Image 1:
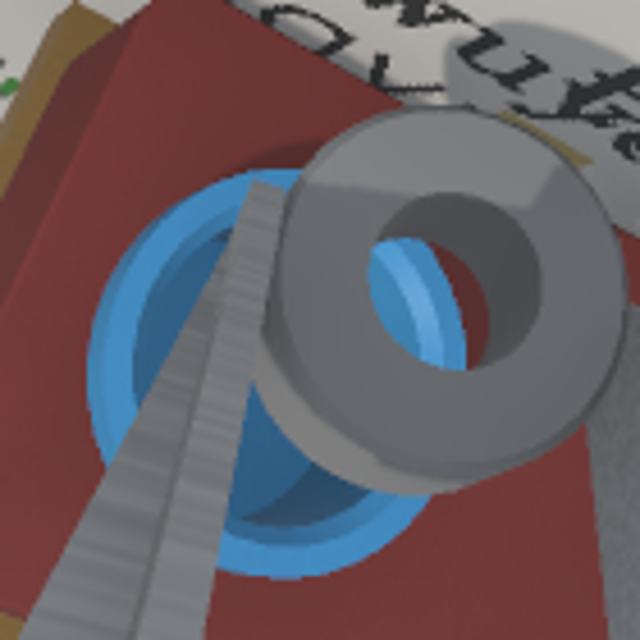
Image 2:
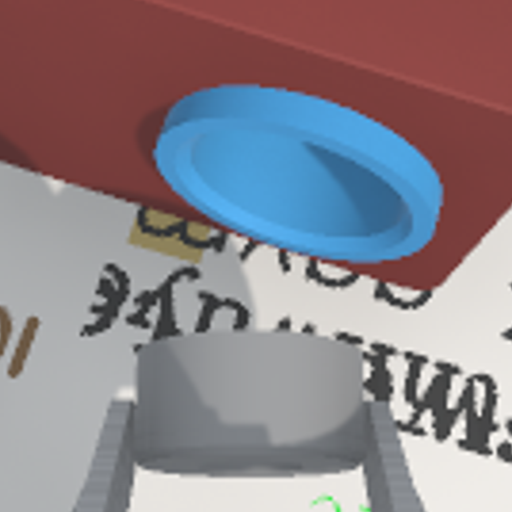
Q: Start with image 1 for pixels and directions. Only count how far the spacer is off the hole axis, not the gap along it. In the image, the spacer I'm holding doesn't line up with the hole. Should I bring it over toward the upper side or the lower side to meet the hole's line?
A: lower
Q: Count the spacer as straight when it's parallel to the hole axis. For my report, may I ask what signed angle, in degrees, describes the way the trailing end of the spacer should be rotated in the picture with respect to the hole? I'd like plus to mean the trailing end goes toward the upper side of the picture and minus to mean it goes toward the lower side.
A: -9°
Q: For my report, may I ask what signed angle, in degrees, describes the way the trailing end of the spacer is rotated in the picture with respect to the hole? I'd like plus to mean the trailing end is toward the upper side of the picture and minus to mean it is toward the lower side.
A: +9°
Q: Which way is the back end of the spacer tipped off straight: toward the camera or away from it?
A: The back end is tipped toward the camera.
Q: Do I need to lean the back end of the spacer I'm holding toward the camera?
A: No.
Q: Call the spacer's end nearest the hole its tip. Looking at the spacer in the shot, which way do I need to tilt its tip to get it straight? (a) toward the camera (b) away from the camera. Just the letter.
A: a
